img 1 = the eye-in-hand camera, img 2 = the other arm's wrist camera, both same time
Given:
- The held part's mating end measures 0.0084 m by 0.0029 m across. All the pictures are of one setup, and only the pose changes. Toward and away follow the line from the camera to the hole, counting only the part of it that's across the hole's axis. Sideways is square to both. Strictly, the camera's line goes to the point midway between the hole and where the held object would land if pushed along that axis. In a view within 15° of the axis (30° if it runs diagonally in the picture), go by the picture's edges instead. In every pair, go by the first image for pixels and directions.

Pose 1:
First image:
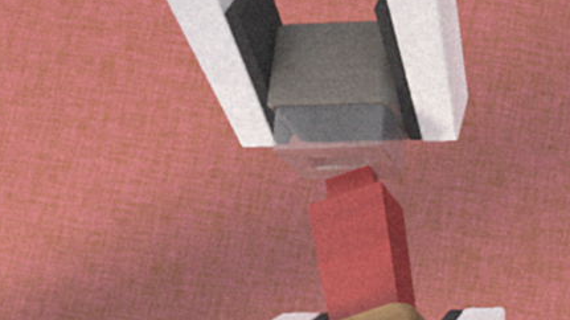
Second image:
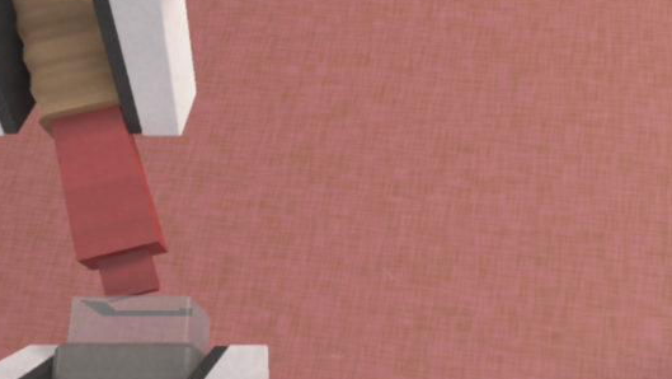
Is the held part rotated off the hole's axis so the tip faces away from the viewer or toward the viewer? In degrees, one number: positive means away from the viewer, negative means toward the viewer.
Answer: 15
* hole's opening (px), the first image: (339,163)

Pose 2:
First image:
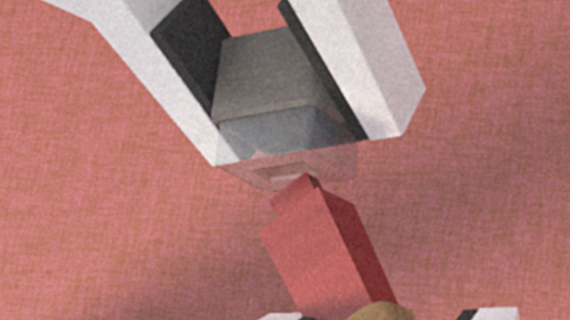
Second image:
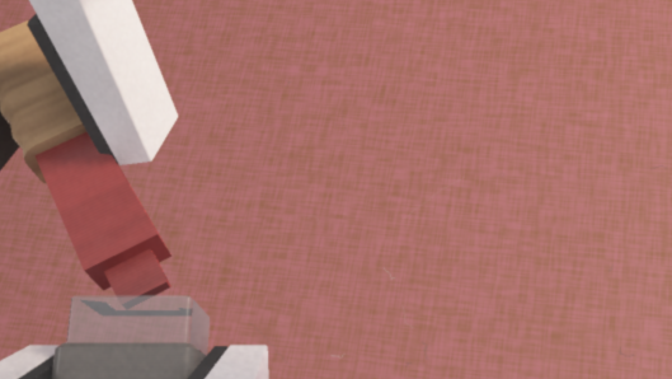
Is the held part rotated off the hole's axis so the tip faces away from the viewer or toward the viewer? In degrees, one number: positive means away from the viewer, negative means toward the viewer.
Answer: 19
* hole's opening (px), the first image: (286,172)

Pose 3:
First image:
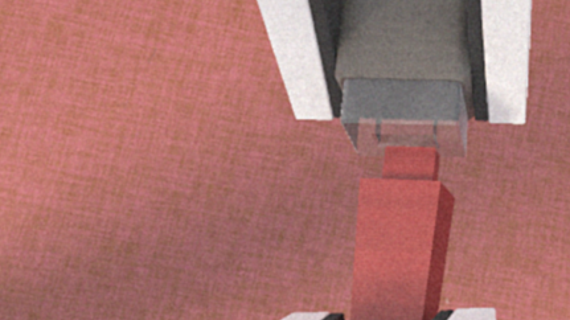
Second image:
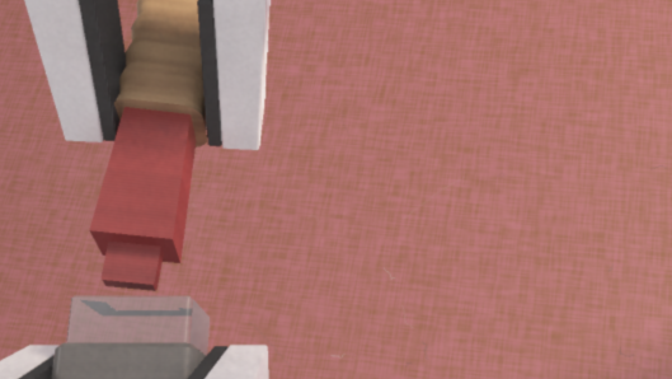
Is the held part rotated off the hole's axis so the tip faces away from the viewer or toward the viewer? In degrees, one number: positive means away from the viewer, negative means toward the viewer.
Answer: -7
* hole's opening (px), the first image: (405,141)

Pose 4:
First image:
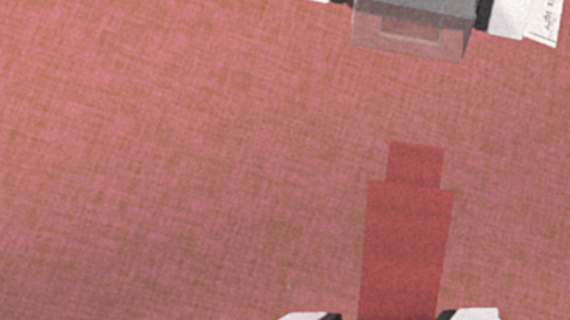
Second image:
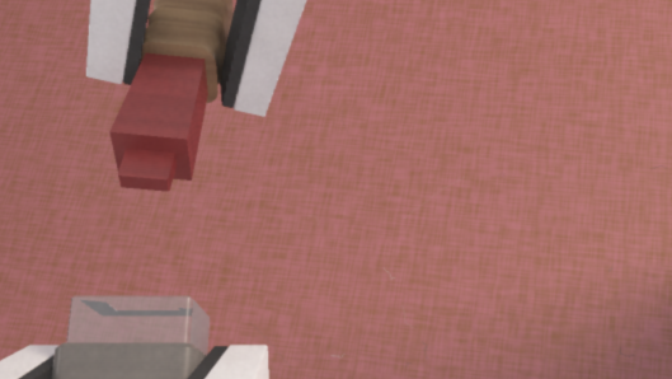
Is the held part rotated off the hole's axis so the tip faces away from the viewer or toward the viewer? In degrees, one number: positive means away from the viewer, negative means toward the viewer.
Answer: -23
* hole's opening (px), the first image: (412,32)

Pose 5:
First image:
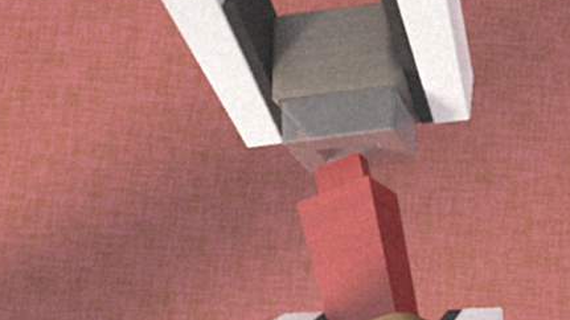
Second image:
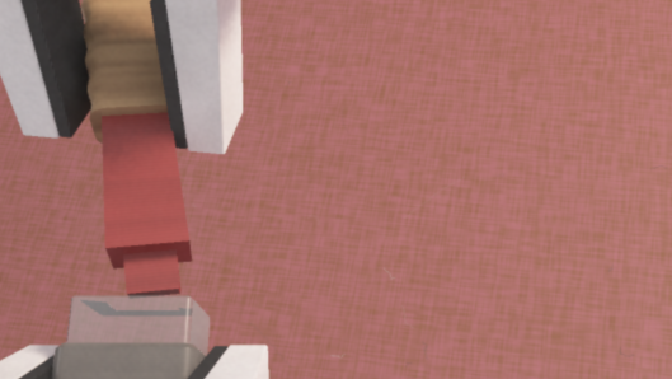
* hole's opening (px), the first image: (351,153)

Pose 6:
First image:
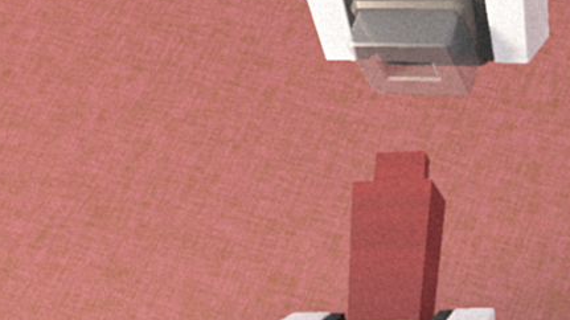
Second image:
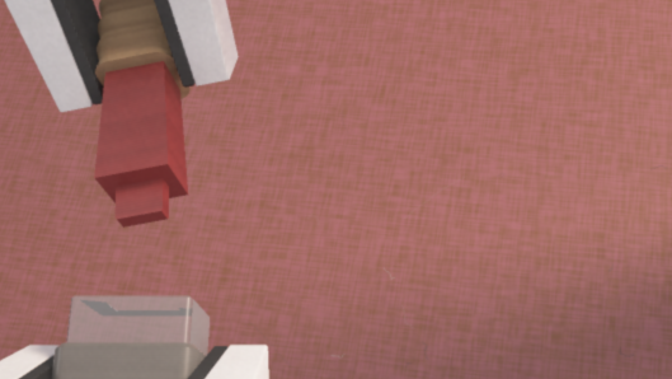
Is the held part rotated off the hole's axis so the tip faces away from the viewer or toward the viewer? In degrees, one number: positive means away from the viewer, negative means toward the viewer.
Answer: -5
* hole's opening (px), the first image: (409,71)
